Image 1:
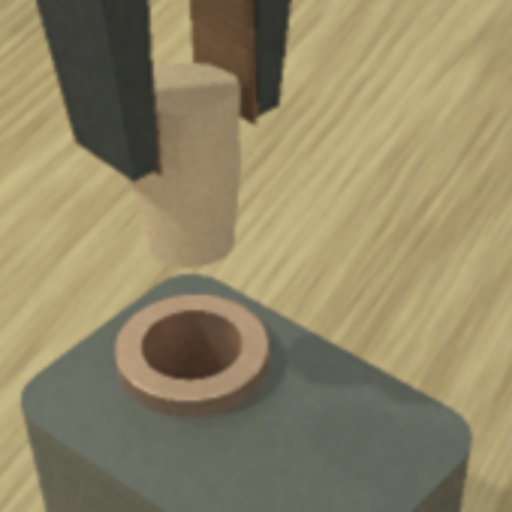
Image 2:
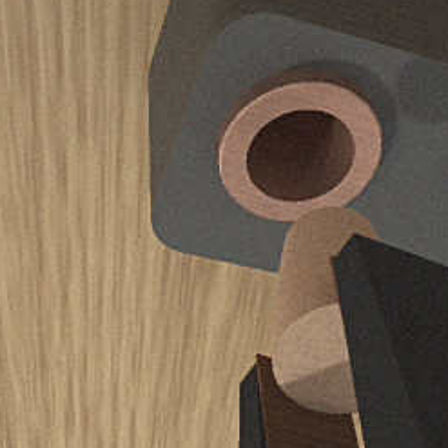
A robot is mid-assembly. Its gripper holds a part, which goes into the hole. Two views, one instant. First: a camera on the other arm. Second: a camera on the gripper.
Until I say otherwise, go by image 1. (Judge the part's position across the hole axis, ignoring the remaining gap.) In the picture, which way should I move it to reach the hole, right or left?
left
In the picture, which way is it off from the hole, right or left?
right
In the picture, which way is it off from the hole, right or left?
right
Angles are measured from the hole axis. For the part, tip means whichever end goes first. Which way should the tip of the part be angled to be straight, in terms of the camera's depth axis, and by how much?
Away from the camera, 9°
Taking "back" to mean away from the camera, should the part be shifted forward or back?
back
